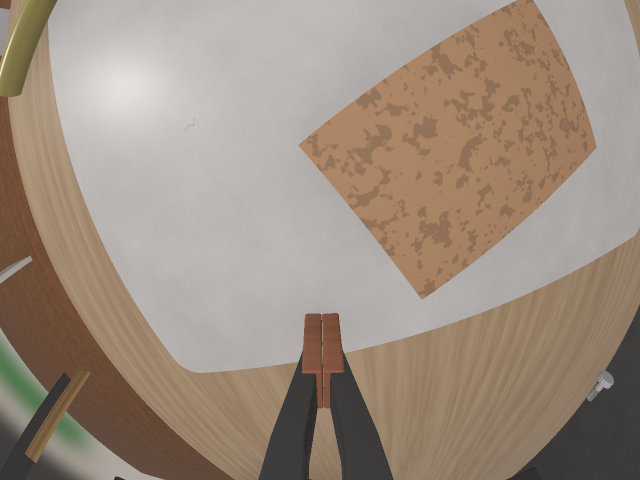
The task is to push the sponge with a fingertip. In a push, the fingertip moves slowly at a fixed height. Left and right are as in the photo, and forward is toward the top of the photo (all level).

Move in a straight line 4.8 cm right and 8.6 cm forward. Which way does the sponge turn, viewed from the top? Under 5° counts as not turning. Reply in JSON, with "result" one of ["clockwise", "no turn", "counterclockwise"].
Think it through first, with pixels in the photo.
The push goes from [322, 334] to [453, 145].
In the photo, it goes mostly up.
The center of mass is at [473, 134]. Projected to the push's height, it's at [464, 133].
The push's line passes through the center of mass.
Pushing up, through the center of mass, slides it with almost no turn.
Answer: {"result": "no turn"}
